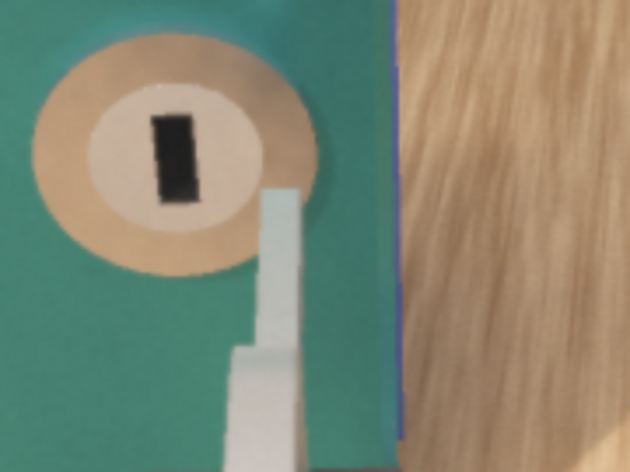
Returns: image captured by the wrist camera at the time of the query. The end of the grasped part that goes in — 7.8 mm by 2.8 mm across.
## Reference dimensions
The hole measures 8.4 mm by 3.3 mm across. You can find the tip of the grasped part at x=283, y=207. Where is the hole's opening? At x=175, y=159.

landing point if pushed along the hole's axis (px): x=278, y=132

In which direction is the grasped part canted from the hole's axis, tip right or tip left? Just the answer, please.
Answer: right

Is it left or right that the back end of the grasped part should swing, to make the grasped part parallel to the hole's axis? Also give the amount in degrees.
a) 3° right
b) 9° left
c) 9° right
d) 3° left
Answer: a
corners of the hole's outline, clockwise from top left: x=150, y=114, x=192, y=112, x=200, y=203, x=159, y=205

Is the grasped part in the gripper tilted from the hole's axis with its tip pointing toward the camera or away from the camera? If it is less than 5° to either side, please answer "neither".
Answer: neither
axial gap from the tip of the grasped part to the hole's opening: 11.1 mm
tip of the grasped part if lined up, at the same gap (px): x=175, y=236
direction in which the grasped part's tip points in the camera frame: [-0.03, -0.64, 0.76]
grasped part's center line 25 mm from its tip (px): x=278, y=434

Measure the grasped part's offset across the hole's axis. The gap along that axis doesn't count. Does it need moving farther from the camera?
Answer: Yes.

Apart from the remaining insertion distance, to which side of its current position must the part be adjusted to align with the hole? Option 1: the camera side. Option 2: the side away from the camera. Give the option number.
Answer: 2
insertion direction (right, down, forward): [-0.09, -0.59, 0.80]
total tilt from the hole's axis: 5°
